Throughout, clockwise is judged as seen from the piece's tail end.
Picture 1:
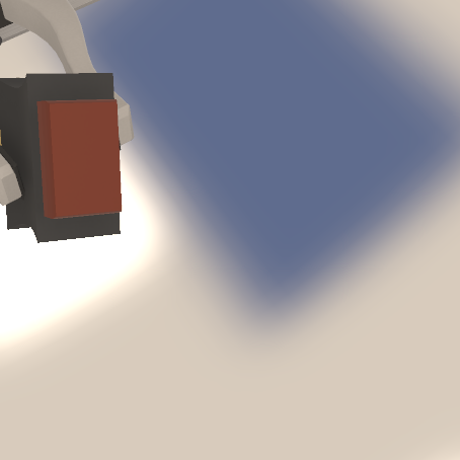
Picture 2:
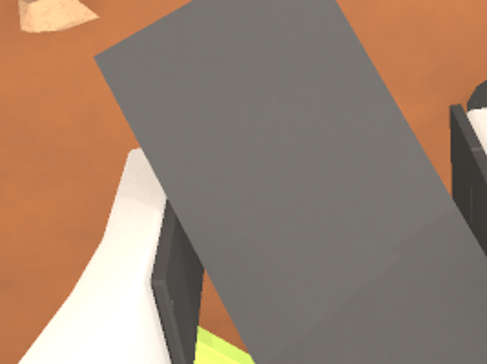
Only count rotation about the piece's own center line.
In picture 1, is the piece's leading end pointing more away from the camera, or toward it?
toward
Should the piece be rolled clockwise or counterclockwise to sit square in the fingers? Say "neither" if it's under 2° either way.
clockwise
